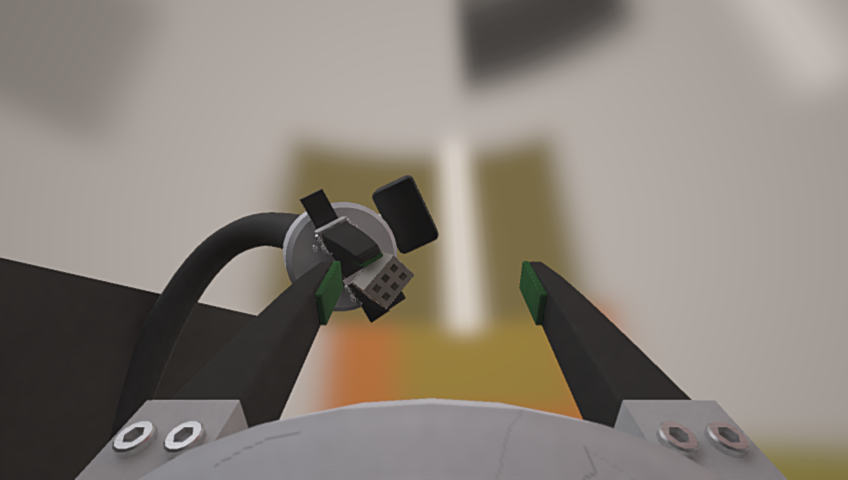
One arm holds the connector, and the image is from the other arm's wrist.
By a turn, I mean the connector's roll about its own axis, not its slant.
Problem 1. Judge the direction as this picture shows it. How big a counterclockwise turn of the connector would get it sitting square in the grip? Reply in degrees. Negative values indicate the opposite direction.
-19
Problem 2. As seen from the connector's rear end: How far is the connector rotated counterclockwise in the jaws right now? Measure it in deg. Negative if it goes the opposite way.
-19
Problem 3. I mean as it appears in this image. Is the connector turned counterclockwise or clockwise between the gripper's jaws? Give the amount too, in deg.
Counterclockwise, 19°
